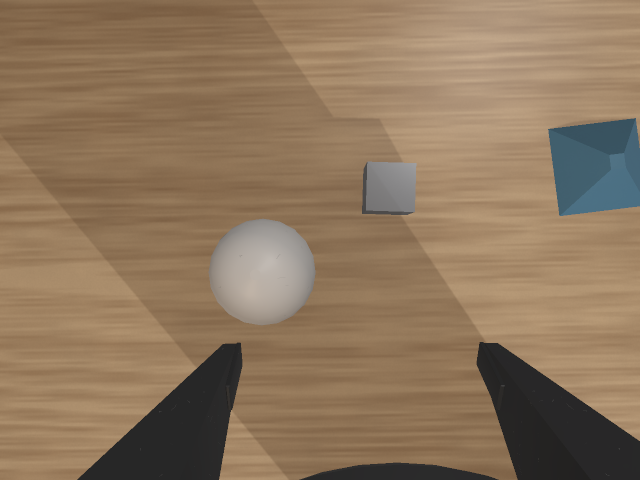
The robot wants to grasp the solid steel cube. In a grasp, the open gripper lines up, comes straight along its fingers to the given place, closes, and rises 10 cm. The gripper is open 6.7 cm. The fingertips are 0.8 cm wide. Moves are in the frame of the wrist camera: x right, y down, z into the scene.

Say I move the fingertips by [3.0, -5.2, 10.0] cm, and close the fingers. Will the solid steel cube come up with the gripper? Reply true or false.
true

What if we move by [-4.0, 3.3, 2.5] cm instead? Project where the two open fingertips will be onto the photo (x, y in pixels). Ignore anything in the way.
[136, 435] and [335, 435]

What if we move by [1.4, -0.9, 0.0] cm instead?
[290, 321] and [526, 320]
